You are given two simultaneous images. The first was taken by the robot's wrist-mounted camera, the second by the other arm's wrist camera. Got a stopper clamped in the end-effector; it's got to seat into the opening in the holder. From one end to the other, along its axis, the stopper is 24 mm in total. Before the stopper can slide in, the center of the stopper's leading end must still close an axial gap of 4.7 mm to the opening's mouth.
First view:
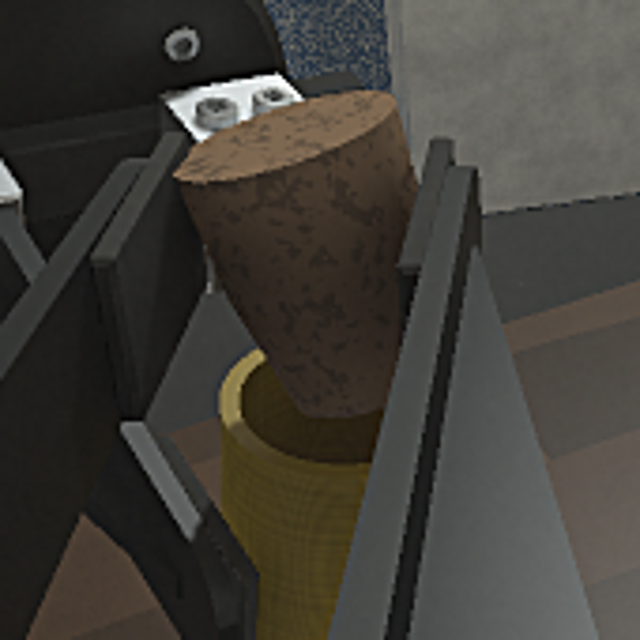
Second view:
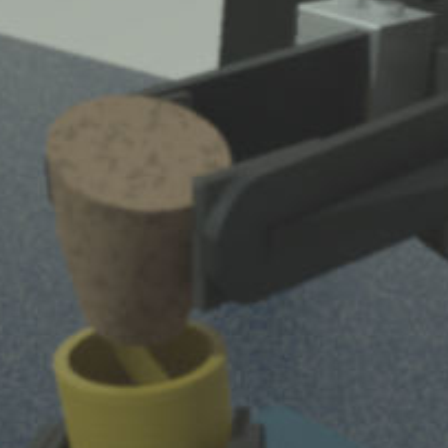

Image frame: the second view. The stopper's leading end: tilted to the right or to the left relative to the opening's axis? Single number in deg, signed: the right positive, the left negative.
-7
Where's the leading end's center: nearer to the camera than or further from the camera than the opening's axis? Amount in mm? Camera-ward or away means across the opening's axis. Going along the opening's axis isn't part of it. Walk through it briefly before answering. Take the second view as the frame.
The second view: leading end at [136, 306], opening at [141, 351]
The first view: leading end at [370, 377], opening at [341, 398]
Let g be the gap along the axis, d the offset away from the second view's camera, and s the offset to the right in the second view
s ≈ 0.2 mm
In the second view it looks 5.9 mm out along the axis: 0.9 g + 0.45 d = 5.9
In the first view it looks 2.0 mm out along the axis: 0.79 g - 0.44 d - 0.43 s = 2.0
Solving: g = 4.7 mm, d = 3.7 mm
So: 3.7 mm further
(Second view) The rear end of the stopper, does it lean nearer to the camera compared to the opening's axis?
yes
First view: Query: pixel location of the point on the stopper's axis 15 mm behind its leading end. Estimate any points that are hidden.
[317, 228]
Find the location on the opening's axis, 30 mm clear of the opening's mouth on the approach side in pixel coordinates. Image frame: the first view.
[354, 111]
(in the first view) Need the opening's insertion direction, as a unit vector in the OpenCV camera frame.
[-0.12, 0.84, 0.53]
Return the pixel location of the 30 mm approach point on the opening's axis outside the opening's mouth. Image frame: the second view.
[106, 107]
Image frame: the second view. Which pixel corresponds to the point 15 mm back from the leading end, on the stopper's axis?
[138, 214]
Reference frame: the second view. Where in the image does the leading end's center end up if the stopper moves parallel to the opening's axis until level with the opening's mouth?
[140, 339]
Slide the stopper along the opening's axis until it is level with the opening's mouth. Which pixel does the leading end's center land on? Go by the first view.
[367, 418]
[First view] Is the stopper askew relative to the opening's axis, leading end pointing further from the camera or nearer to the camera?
nearer
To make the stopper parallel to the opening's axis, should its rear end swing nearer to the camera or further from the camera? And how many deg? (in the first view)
11 degrees nearer
